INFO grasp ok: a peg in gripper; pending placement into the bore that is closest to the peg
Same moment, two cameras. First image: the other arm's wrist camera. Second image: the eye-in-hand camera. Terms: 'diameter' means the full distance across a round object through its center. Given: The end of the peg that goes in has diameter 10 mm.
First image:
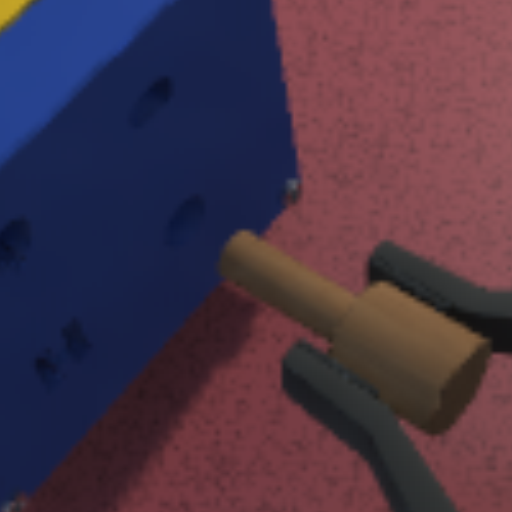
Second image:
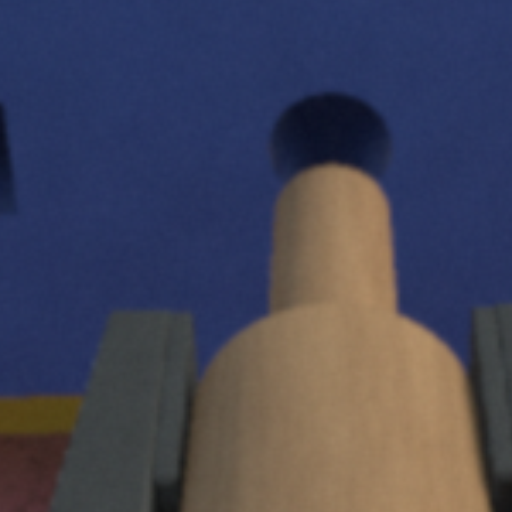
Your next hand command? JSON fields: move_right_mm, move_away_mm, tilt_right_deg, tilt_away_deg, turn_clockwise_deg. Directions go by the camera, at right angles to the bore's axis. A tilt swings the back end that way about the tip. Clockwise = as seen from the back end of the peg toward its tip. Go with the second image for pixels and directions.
{"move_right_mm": 0.0, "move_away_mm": -0.4, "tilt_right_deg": 0, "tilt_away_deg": 0, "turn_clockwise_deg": 0}
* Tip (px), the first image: [234, 253]
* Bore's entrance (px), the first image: [185, 222]
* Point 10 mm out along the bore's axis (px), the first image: [224, 246]
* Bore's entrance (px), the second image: [330, 148]
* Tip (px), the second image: [331, 217]
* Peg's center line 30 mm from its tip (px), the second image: [334, 423]
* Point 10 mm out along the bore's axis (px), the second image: [331, 199]
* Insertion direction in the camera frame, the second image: [0.01, -0.62, 0.79]
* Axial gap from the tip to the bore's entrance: 13 mm
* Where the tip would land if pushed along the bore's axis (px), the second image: [330, 152]
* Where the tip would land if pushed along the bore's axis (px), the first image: [185, 223]
